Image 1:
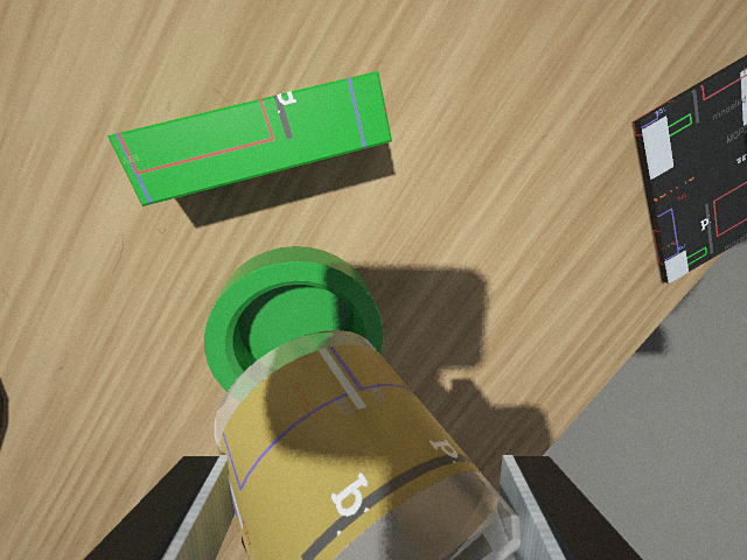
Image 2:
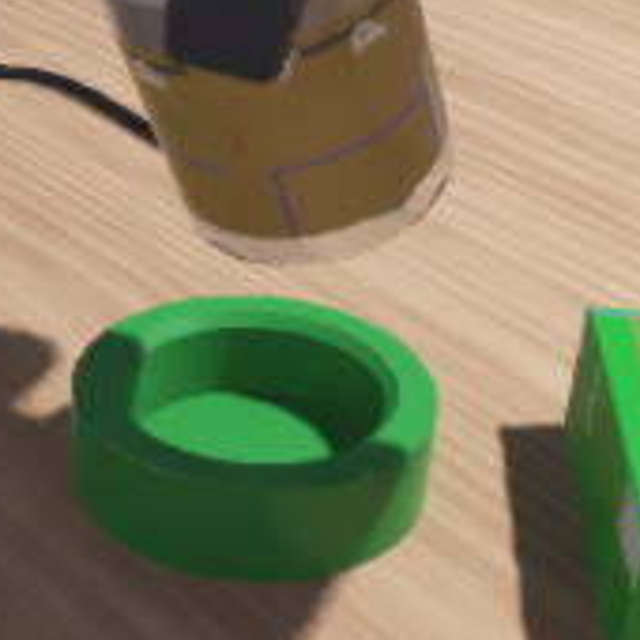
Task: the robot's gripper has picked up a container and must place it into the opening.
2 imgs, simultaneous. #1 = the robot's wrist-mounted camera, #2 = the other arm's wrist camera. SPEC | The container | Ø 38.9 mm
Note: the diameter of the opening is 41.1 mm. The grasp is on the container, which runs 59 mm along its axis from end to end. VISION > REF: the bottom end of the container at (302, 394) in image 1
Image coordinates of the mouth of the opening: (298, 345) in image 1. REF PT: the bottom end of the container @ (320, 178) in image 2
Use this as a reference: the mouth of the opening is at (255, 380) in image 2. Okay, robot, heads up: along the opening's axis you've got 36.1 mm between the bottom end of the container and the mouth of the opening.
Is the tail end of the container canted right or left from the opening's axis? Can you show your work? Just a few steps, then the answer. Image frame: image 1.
Leading end at (302, 394)
30 mm back along its center line: (370, 518)
If it were straight, that would be at (306, 519)
The difference has a component of 66.8 px right
At about 6.18 px/mm, that's 66.8 / 6.18 = 10.8 mm
Its tail end leans asin(10.8 / 30) = 21° that way, so its leading end points left
Answer: right
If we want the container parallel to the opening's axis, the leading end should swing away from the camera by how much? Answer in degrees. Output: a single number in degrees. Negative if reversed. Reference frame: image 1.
+12
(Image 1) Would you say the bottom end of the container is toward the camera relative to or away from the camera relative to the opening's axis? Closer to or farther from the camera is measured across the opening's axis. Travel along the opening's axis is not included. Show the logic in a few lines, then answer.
Image 1: leading end at (302, 394), opening at (298, 345)
Image 2: leading end at (320, 178), opening at (255, 380)
Let g be the gap along the axis, d the offset away from image 1's camera, and s the offset to the right in image 1
s ≈ 0.8 mm
In image 1 it looks 11.3 mm out along the axis: 0.51 g + 0.86 d - 0.01 s = 11.3
In image 2 it looks 29.2 mm out along the axis: 0.85 g + 0.16 d - 0.5 s = 29.2
Solving: g = 36.4 mm, d = -8.4 mm
Answer: toward
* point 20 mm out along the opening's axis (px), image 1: (299, 382)
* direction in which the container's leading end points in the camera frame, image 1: [-0.52, -0.49, 0.70]
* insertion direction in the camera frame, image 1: [-0.20, -0.36, 0.91]
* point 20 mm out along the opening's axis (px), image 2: (261, 265)
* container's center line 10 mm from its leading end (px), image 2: (304, 124)
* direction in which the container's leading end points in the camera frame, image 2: [0.37, 0.56, 0.74]
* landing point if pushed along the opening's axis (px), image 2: (305, 395)
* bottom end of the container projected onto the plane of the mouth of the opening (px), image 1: (300, 322)
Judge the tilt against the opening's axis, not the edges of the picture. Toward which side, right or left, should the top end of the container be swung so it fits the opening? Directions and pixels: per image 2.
right
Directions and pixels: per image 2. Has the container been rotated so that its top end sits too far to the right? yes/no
no
